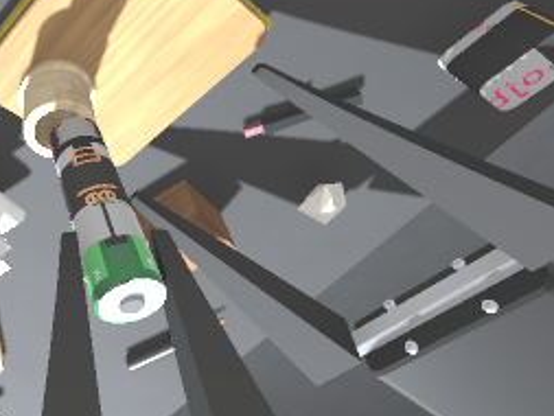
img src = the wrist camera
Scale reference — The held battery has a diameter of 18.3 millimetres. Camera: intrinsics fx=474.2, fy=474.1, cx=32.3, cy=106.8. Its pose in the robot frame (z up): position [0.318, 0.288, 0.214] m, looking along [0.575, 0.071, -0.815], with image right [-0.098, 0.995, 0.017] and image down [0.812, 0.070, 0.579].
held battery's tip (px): (74, 136)
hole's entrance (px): (60, 131)
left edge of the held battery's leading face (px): (48, 141)
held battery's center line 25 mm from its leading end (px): (91, 186)
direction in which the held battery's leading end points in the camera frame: [-0.14, -0.57, 0.81]
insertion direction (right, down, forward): [-0.02, -0.58, 0.82]
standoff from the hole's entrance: 5.7 mm
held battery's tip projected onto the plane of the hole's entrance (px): (72, 127)
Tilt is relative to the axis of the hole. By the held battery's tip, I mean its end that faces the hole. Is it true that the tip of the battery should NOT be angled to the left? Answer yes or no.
yes
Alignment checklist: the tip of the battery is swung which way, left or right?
left
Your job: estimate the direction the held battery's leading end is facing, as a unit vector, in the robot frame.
[0.02, -0.12, -0.99]
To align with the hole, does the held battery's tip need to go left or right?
left
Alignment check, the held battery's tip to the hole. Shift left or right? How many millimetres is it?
left, 4.8 mm
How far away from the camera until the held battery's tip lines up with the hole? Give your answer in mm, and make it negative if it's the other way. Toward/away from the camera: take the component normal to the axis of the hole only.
1.3
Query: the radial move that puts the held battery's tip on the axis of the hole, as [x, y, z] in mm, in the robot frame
[2.4, -4.3, 0.0]
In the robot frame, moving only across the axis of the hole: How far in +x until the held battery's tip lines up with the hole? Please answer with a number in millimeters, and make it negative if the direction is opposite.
2.4
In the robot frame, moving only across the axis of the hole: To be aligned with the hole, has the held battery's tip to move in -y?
yes
